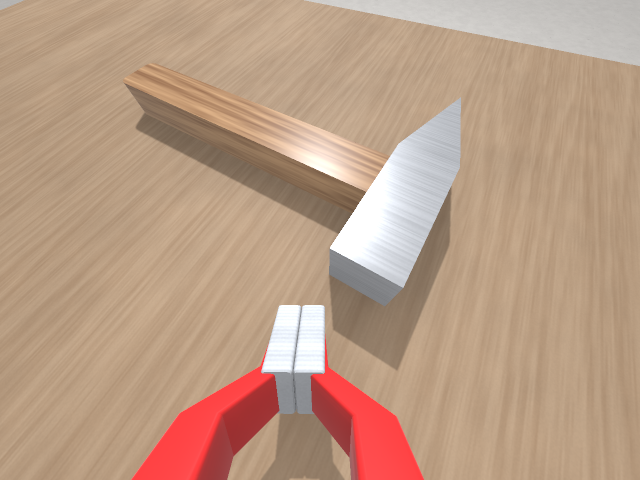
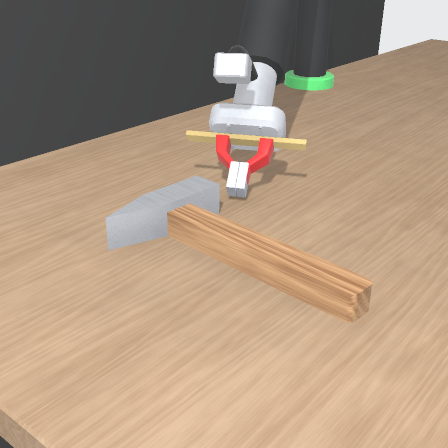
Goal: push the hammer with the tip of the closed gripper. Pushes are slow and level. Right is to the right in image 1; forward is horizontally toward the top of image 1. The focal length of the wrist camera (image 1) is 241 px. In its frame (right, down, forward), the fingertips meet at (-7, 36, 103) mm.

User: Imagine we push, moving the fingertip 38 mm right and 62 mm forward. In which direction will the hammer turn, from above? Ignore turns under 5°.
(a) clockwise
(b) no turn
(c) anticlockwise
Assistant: b

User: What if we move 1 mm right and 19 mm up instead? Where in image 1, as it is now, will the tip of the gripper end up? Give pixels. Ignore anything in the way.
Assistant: (301, 315)

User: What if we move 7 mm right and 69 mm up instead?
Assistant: (306, 263)
